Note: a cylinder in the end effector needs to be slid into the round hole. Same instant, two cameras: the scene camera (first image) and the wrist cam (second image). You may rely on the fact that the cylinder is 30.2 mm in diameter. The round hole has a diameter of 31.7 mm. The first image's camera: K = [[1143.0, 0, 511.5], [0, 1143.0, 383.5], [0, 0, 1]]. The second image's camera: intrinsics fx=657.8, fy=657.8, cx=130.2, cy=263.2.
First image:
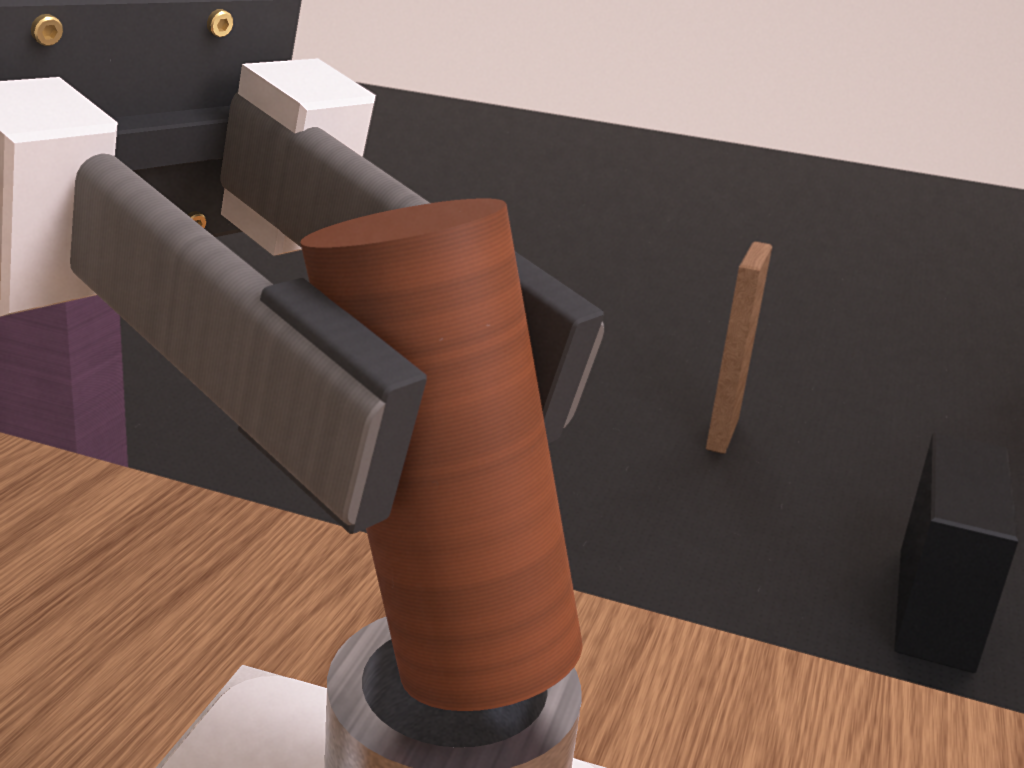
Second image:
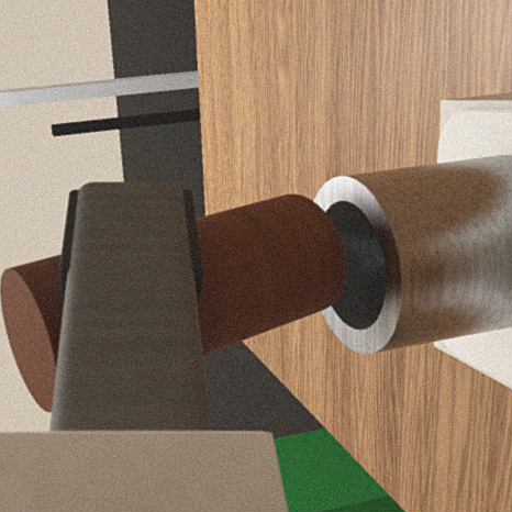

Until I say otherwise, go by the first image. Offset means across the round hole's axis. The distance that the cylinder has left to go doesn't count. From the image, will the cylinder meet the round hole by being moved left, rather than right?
Yes
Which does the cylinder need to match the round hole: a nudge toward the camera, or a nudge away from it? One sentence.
It needs a nudge away from the camera.
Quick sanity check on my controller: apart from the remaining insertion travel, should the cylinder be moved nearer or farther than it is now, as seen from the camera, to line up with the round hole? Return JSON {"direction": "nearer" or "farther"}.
{"direction": "farther"}
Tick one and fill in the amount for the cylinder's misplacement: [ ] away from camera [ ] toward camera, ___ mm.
Toward camera, 4.5 mm
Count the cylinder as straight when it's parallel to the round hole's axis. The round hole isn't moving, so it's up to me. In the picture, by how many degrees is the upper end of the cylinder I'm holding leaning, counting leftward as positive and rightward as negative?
15°
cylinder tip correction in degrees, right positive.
-15
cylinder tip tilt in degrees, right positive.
15
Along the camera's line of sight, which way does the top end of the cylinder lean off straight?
Away from the camera
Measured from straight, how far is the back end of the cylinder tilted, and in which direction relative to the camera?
7°, away from the camera
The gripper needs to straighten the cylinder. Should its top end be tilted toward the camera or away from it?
toward
